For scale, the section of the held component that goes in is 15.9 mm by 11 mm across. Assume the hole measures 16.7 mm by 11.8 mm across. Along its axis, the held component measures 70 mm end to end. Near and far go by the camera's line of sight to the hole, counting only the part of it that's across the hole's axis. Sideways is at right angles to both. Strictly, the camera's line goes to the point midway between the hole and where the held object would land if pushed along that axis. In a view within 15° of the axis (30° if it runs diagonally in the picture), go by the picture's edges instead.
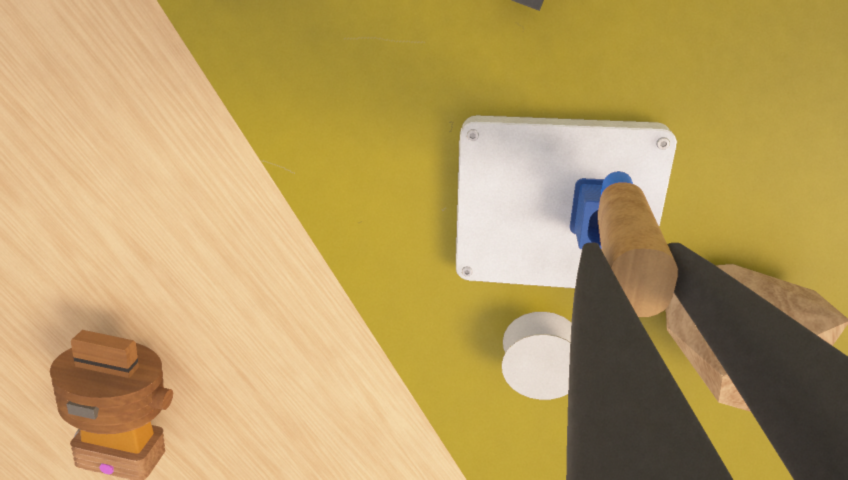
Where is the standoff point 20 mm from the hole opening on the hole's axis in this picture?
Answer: (610, 250)
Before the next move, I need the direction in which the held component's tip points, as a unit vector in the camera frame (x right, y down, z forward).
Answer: [0.19, -0.45, 0.87]
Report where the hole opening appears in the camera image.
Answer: (603, 227)
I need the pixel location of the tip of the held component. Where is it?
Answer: (616, 189)
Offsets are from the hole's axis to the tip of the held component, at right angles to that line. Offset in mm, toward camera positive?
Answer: 14 mm
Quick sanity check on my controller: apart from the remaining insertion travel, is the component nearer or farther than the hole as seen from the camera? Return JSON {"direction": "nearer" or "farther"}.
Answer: {"direction": "nearer"}
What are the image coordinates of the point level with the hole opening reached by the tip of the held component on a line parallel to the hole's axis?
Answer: (615, 188)
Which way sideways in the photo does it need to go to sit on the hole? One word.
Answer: left
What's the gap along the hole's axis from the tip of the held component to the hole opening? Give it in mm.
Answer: 1 mm
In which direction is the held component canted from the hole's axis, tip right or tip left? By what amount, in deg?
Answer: Right, 3°
